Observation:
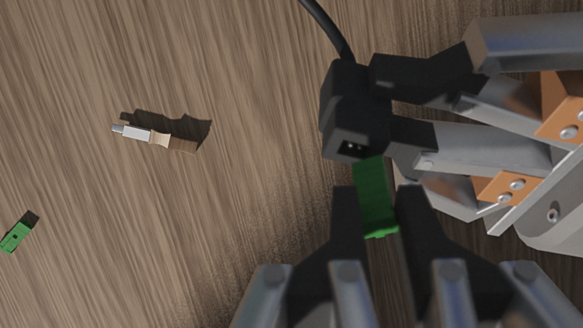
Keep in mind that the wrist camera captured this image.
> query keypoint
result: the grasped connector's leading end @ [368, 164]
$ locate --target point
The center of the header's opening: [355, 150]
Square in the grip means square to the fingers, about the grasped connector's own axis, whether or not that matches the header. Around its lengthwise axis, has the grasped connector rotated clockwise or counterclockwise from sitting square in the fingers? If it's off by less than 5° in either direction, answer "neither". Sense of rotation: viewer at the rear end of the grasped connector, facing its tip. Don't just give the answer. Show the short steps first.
Across its tip, its midline runs from [354, 168] to [383, 160]
Square in the fingers, that would run from [353, 164] to [384, 164]
So it's rolled about 22° counterclockwise
Answer: counterclockwise

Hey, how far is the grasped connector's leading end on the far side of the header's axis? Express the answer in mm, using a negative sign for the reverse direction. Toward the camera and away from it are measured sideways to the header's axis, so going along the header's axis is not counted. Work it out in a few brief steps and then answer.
Tip at [368, 164], header at [355, 150]
Gap along the axis ≈ 3.2 mm
Pushed straight in, it lands at [368, 156]
Its miss has a component of 6.6 px farther from the camera
Scale that way ≈ 2.29 px/mm
Offset = 6.6 / 2.29 = 2.9 mm
Answer: 2.9

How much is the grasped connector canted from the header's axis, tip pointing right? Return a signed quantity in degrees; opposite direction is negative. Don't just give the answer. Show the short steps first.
Tip at [368, 164]
20 mm back along its center line: [375, 216]
If it were straight, that would be at [371, 221]
The difference has a component of 3.7 px right
At about 3.86 px/mm, that's 3.7 / 3.86 = 1.0 mm
Its rear end leans asin(1.0 / 20) = 3° that way, so its tip points left
Answer: -3

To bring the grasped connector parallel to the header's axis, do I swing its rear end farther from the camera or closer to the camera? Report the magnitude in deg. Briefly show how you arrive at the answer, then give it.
If it were straight, the grasped connector would be seen about 48° from end-on
It's seen about 43° from end-on
Its rear end leans 48 - 43 = 5° closer to the camera, so its tip points farther from the camera
Answer: farther, 5°

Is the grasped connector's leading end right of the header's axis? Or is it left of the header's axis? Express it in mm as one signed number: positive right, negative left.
3.8

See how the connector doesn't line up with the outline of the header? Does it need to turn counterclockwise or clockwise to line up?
clockwise

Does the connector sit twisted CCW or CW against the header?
It sits twisted 39° CCW.
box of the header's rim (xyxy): [336, 139, 374, 160]
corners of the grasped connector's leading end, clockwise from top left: [351, 162], [381, 153], [386, 166], [357, 174]
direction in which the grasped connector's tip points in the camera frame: [0.04, -0.67, 0.74]
